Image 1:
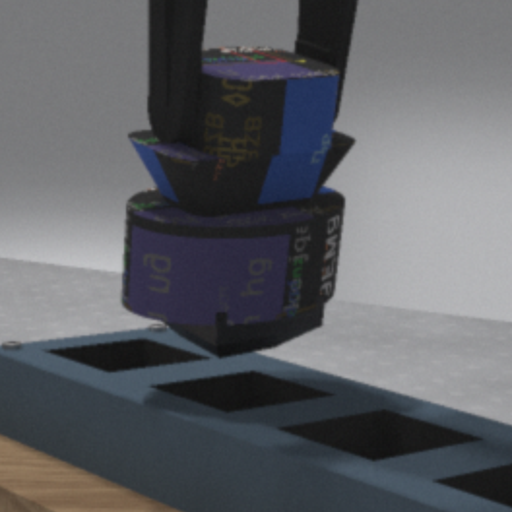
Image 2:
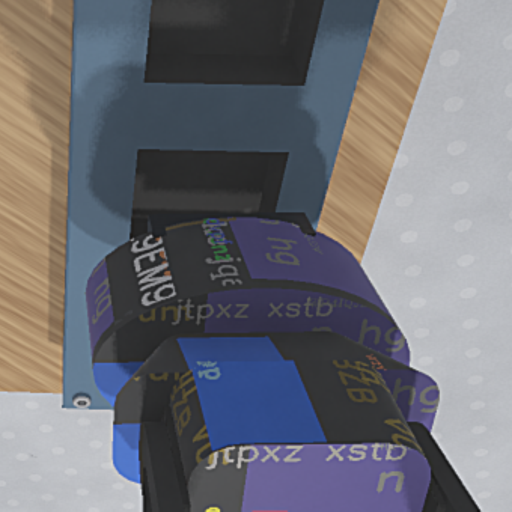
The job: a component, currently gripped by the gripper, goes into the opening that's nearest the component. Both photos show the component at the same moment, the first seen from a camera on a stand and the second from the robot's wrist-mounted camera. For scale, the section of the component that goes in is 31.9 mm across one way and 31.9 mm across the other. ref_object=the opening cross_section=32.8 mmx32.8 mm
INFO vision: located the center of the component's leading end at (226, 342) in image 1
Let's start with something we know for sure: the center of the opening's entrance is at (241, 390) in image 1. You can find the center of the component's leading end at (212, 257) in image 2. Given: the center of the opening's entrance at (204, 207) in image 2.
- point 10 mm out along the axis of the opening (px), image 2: (210, 237)

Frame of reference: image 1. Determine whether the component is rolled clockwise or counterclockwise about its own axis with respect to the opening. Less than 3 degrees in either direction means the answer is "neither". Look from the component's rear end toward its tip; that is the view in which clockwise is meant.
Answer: neither
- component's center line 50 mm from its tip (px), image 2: (273, 432)

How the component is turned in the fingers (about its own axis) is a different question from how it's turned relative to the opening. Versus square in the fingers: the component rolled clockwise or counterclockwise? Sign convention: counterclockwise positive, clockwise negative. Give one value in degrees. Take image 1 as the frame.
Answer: 1
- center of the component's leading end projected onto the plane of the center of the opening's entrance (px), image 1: (226, 387)
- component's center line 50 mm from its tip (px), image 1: (244, 135)
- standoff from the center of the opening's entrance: 1.1 cm

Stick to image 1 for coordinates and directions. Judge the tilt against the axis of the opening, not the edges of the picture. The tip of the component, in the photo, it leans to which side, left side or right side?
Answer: left
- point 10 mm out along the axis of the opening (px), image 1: (242, 349)
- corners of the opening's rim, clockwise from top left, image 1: (147, 385), (253, 370), (336, 395), (227, 412)
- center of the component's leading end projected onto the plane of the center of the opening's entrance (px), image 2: (206, 222)

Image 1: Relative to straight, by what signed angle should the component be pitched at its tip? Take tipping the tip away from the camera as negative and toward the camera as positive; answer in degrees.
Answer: +9°

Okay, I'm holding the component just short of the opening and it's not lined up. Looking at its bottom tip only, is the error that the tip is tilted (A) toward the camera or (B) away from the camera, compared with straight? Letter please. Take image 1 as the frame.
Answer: B

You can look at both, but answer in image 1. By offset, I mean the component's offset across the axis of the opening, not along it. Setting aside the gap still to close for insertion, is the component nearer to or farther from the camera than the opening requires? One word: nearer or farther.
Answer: farther

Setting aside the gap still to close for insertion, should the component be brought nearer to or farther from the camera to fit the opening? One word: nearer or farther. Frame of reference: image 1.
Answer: nearer
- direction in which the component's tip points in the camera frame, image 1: [-0.10, 0.88, 0.46]

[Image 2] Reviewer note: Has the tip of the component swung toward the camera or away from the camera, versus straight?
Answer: The tip has swung 9° away from the camera.

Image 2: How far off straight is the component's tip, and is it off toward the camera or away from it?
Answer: 9°, away from the camera

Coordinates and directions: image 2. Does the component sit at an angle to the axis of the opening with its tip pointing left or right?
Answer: left

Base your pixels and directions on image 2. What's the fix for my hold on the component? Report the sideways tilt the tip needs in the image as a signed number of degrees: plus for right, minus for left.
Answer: 5°
